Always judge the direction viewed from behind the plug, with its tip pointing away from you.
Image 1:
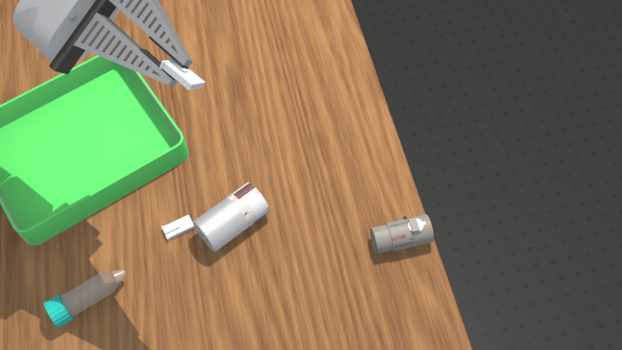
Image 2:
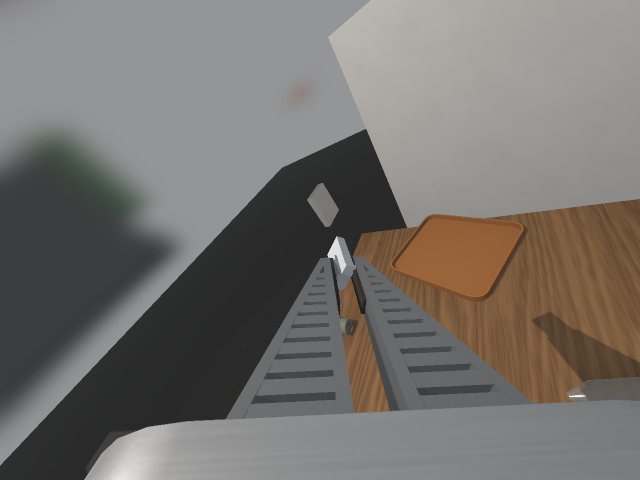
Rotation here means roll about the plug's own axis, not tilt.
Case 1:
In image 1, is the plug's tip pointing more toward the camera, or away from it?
Toward

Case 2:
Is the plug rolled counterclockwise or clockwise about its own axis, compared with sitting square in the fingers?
Clockwise

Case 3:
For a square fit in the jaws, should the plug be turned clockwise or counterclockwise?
Counterclockwise
